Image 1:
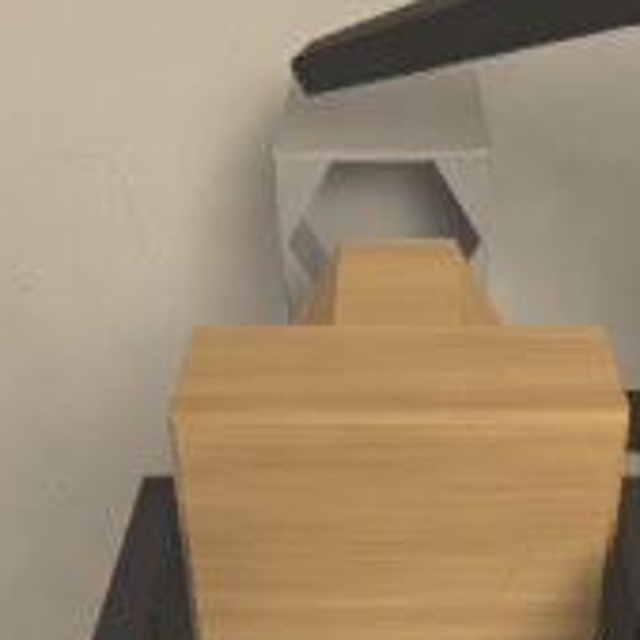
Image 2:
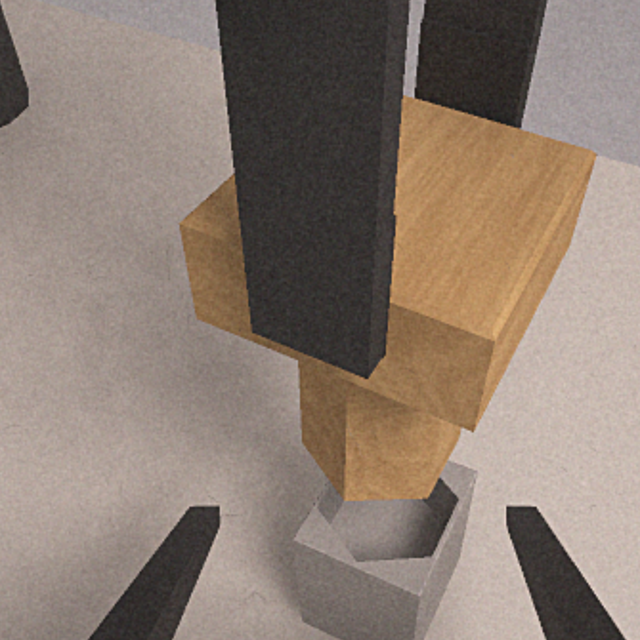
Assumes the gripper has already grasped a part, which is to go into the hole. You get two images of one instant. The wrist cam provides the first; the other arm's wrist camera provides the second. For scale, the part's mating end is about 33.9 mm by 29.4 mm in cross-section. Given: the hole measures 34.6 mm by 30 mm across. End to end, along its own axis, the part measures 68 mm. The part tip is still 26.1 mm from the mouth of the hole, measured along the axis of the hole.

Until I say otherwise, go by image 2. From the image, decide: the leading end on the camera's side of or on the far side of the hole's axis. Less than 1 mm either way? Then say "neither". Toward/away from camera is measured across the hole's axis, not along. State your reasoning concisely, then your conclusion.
Image 2: leading end at (380, 443), hole at (388, 503)
Image 1: leading end at (397, 320), hole at (384, 242)
Let g be the gap along the axis, d the offset away from image 2's camera, and s the offset to the right in image 2
s ≈ -2.4 mm
In image 2 it looks 12.5 mm out along the axis: 0.53 g + 0.85 d + 0.01 s = 12.5
In image 1 it looks 2.3 mm across the axis (right is positive): -0.91 d - 0.42 s = 2.3
Solving: g = 25.9 mm, d = -1.4 mm
Answer: camera's side
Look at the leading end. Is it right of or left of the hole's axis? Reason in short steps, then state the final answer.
Leading end at (380, 443), hole at (388, 503)
Gap along the axis ≈ 26.1 mm
Pushed straight in, it lands at (378, 507)
Its miss has a component of 10.1 px left
Scale that way ≈ 4.14 px/mm
Offset = 10.1 / 4.14 = 2.4 mm
Answer: left
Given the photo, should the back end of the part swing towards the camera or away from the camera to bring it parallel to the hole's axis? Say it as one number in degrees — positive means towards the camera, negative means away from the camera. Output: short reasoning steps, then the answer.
If it were straight, the part would be seen about 36° from end-on
It's seen about 36° from end-on
Its back end leans 36 - 36 = 0°
Answer: 0
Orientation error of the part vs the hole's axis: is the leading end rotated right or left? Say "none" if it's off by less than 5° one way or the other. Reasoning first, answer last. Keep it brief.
Leading end at (380, 443)
50 mm back along its center line: (395, 270)
If it were straight, that would be at (388, 268)
The difference has a component of 7.1 px right
At about 5.96 px/mm, that's 7.1 / 5.96 = 1.2 mm
Its back end leans asin(1.2 / 50) = 1° that way, so its leading end points left
Answer: none
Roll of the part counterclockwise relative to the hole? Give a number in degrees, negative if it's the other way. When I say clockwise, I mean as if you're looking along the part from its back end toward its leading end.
-1
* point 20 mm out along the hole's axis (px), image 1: (383, 294)
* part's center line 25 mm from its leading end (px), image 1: (397, 400)
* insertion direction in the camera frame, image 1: [0.00, -0.57, 0.82]
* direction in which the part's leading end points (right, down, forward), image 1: [0.00, -0.55, 0.84]
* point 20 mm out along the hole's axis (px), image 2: (391, 455)
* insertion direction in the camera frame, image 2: [-0.02, 0.67, 0.74]
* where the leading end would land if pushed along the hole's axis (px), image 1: (397, 250)
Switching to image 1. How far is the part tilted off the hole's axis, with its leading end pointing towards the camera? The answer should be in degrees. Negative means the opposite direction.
-1
